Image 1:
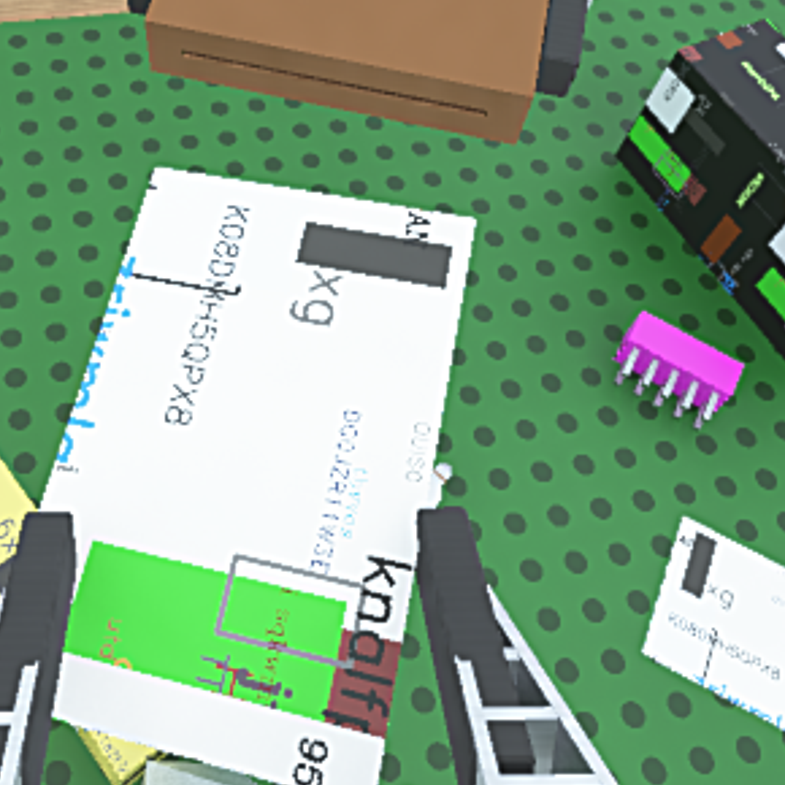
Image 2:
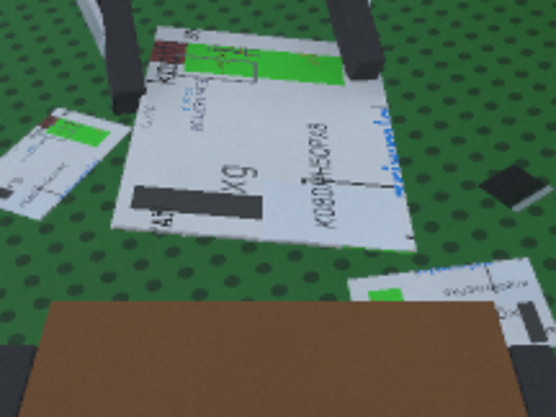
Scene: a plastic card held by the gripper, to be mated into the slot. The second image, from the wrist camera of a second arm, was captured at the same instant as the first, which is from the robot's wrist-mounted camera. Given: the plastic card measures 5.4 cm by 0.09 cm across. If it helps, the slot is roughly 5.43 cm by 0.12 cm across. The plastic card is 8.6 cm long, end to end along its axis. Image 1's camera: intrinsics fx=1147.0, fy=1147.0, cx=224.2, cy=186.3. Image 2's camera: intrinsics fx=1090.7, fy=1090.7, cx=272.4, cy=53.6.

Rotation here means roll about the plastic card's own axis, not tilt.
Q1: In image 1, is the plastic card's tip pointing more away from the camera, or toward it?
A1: away
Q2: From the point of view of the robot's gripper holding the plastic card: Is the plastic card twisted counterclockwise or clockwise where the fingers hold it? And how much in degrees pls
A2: counterclockwise, 6 degrees
